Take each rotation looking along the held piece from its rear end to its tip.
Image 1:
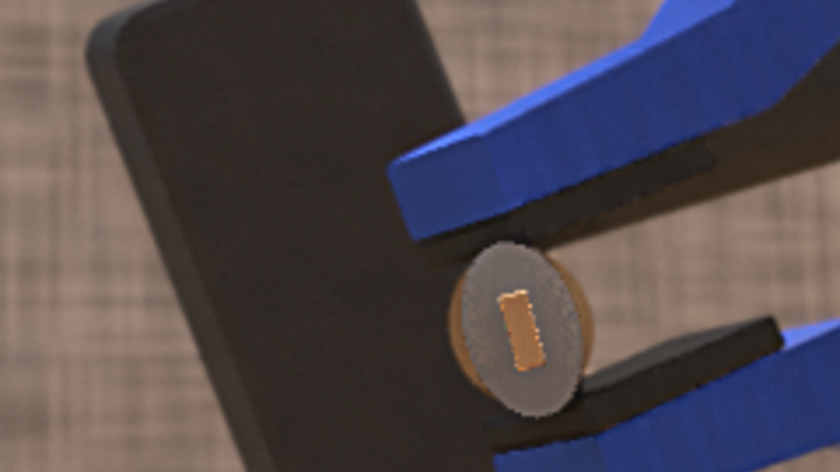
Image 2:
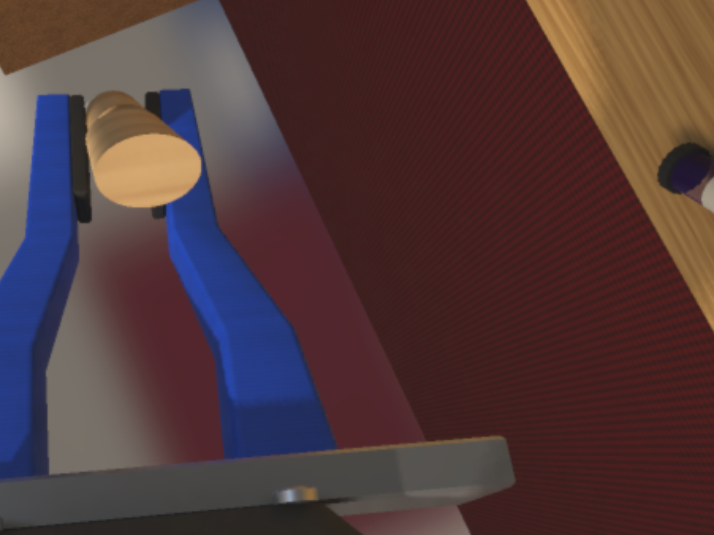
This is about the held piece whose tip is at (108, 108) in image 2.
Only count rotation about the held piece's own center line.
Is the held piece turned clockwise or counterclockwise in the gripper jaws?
counterclockwise
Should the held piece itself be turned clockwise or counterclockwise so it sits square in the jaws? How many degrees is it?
5° clockwise
